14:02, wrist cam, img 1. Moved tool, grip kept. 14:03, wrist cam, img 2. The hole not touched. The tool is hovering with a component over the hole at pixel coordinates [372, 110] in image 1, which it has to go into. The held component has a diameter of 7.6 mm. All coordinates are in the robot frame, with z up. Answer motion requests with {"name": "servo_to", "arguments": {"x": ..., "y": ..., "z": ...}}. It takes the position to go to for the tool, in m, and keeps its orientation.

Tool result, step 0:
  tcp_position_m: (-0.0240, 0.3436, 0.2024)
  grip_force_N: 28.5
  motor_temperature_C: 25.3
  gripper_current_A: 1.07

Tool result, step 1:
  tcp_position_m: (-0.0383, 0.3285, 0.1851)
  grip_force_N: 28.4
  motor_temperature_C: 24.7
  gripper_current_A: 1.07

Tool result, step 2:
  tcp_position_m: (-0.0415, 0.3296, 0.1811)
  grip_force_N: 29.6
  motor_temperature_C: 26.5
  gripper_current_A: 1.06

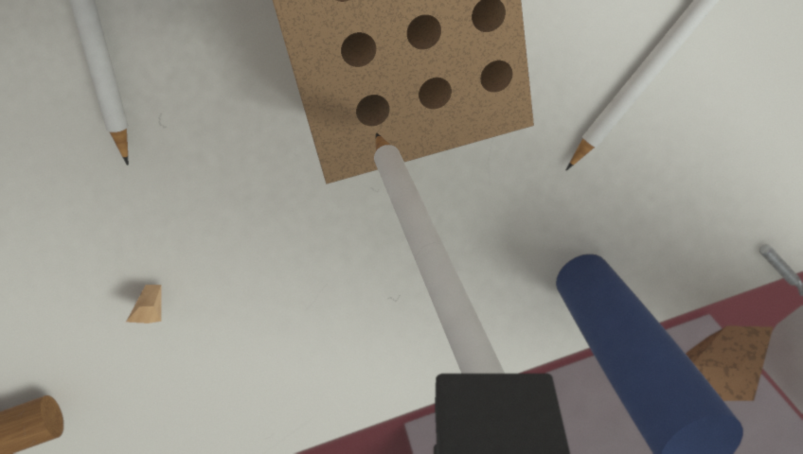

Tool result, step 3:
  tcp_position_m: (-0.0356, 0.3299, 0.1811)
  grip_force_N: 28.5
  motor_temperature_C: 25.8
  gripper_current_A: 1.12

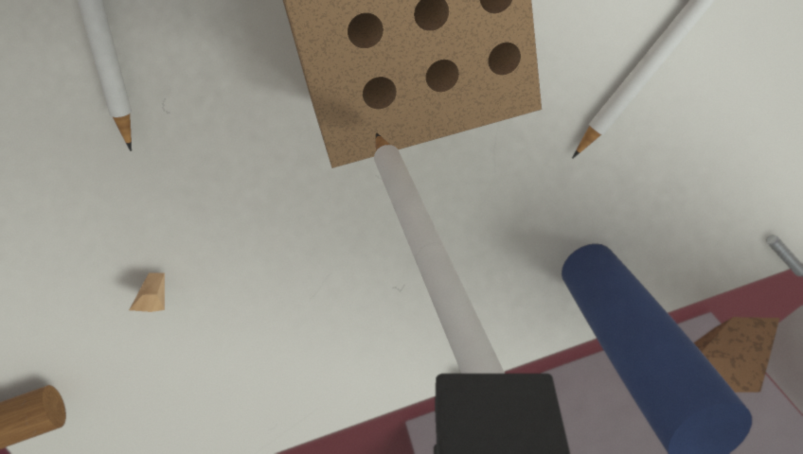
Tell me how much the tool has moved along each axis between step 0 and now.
(-0.0116, -0.0137, -0.0213)
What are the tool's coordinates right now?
(-0.0356, 0.3299, 0.1811)
